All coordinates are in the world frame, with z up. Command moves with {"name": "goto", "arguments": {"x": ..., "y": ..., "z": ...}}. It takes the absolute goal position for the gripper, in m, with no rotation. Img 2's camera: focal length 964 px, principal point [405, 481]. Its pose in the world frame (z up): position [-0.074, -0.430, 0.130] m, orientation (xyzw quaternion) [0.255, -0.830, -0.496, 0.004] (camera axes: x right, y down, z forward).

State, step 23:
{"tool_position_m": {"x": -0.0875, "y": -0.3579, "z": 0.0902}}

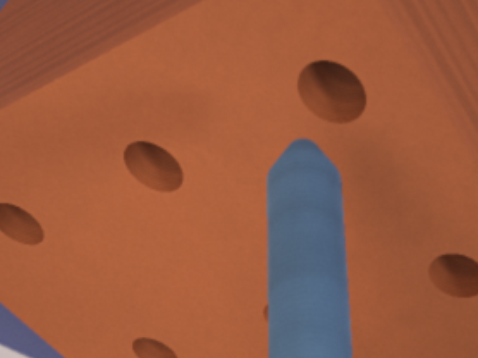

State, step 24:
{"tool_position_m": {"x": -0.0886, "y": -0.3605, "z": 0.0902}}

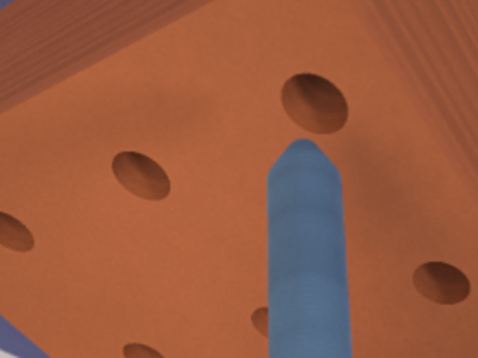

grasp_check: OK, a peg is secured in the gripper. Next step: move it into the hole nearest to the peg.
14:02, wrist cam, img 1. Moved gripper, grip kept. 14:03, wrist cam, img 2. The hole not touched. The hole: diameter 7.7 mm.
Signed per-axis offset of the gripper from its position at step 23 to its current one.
{"x": -0.0011, "y": -0.0026, "z": 0.0000}
